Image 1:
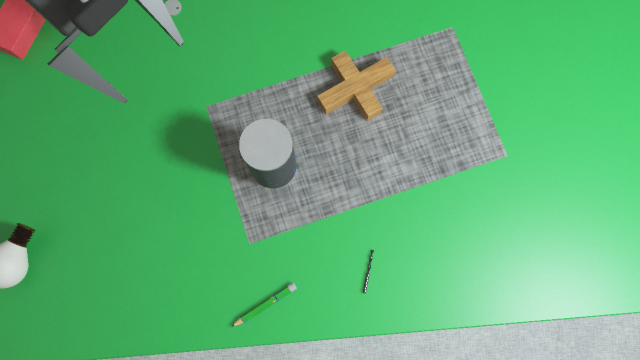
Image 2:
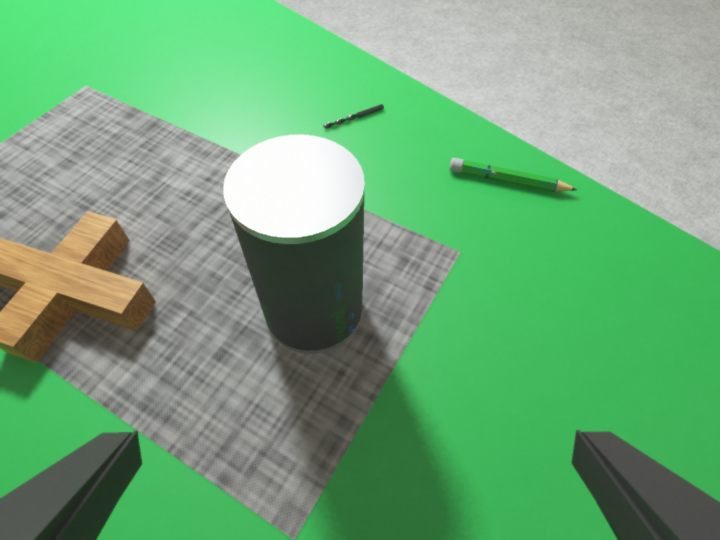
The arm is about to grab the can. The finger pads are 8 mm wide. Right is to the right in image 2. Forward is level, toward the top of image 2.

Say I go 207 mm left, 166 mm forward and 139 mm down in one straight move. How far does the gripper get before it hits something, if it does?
All the way
